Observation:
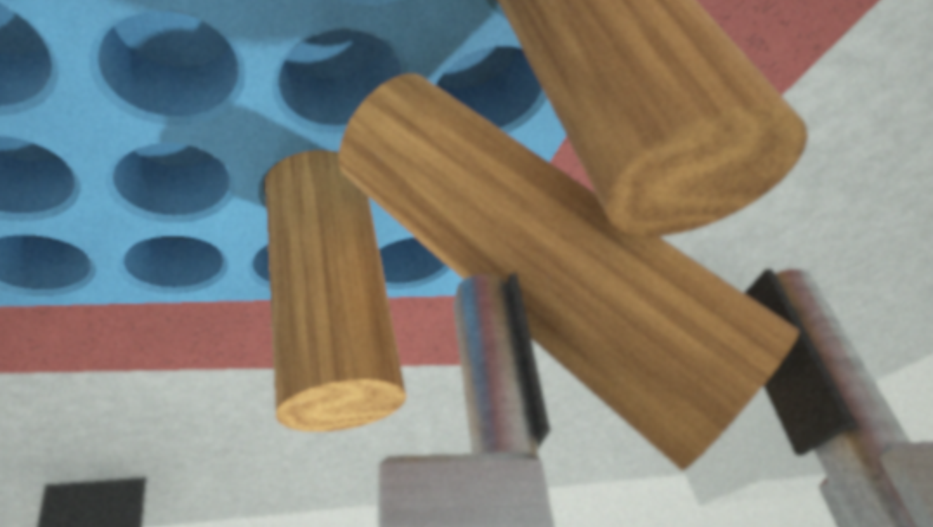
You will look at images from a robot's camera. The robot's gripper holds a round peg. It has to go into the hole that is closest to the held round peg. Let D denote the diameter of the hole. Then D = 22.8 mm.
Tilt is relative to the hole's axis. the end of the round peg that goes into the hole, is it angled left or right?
left
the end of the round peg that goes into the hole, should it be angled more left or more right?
right
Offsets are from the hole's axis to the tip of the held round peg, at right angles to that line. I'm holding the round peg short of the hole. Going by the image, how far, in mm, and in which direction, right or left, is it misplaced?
6.4 mm, right
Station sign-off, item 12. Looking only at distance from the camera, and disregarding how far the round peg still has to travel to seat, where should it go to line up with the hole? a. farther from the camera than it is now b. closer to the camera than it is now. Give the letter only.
b
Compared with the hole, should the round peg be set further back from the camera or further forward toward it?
Further forward
